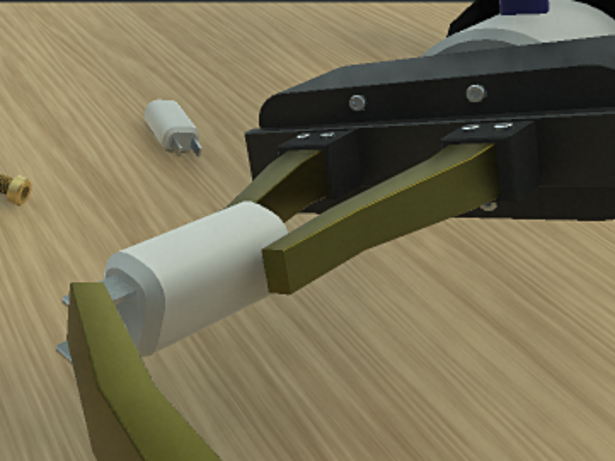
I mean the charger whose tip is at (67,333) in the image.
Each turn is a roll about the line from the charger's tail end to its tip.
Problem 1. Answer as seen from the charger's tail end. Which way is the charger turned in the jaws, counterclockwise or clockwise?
Counterclockwise
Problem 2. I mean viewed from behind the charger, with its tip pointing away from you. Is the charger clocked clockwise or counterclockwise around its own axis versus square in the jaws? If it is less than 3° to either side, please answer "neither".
Counterclockwise
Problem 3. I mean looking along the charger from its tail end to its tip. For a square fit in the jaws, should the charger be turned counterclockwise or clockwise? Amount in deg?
Clockwise, 25°
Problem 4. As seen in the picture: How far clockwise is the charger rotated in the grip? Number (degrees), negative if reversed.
25
